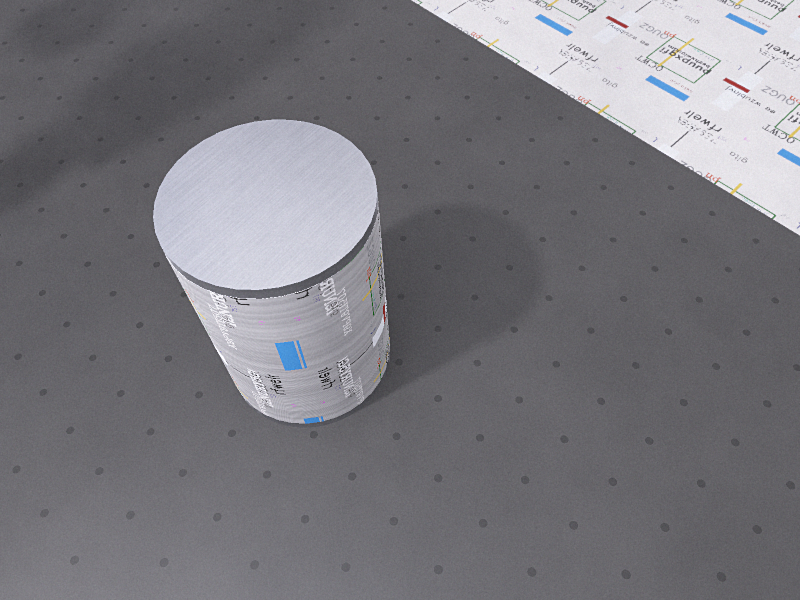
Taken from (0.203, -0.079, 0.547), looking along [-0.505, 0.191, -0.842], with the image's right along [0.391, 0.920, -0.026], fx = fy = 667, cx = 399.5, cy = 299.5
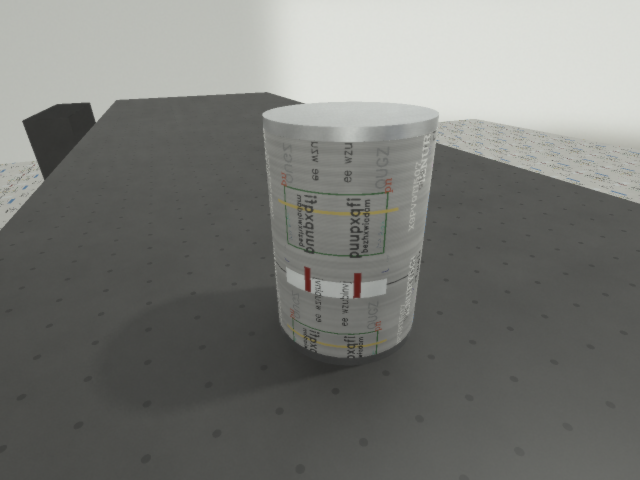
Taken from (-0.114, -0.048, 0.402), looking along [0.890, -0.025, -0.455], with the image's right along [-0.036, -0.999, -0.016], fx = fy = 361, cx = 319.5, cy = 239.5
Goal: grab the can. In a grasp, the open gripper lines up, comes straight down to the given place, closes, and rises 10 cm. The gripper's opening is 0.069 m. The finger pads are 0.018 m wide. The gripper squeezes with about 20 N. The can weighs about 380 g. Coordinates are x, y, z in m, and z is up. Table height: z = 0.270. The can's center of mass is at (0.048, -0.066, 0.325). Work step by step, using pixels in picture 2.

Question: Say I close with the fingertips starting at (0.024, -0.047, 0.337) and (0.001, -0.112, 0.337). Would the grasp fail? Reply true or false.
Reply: Open fingertips: (308, 226) and (484, 248)
Their height above the table: 0.067 m
Way in: a finger hits the can at (294, 126).
Answer: true
